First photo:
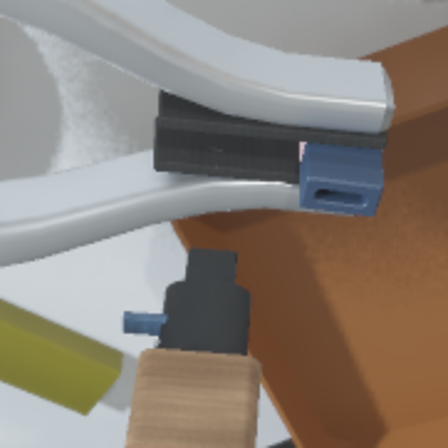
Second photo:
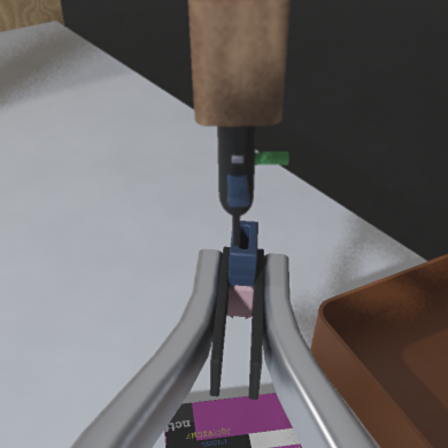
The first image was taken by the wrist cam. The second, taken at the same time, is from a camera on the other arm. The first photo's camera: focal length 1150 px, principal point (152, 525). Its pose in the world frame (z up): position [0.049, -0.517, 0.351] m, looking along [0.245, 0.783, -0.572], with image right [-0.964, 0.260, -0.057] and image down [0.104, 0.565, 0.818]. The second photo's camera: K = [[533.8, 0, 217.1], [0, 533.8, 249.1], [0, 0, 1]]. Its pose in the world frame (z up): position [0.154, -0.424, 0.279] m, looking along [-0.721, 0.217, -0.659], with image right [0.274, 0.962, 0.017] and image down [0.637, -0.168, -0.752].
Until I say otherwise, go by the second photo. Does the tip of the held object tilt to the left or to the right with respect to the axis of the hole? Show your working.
Tip at (235, 232)
30 mm back along its center line: (237, 86)
If it were straight, that would be at (243, 84)
The difference has a component of 6.3 px to the left
At about 6.54 px/mm, that's 6.3 / 6.54 = 1.0 mm
Its tail end leans asin(1.0 / 30) = 2° that way, so its tip points to the right
=> right
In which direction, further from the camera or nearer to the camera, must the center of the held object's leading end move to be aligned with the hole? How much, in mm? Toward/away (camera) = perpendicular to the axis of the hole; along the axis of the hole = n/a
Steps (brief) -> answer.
The second photo: tip at (235, 232), hole at (244, 236)
The first photo: tip at (213, 252), hole at (341, 198)
Let g be the gap along the axis, d the offset away from the second photo's camera, and s the offset to the right in the second photo
s ≈ -1.9 mm
In the second photo it looks 0.6 mm out along the axis: 0.76 g + 0.66 d + 0.01 s = 0.6
In the first photo it looks -19.8 mm across the axis (right is positive): 0.97 d - 0.23 s = -19.8
Solving: g = 18.9 mm, d = -20.9 mm
=> further, 20.9 mm
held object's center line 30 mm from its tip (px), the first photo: (197, 393)
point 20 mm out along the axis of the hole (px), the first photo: (343, 282)
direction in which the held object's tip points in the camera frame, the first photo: [0.10, -0.79, 0.60]
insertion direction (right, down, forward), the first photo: [0.08, -0.82, 0.57]
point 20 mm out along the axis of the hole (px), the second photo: (249, 167)
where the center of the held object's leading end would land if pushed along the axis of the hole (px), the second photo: (232, 299)
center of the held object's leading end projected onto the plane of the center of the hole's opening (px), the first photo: (218, 173)
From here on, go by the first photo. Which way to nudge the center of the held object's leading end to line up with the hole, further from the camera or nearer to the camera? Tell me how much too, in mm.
further, 5.2 mm
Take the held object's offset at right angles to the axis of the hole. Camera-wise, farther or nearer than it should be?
Nearer
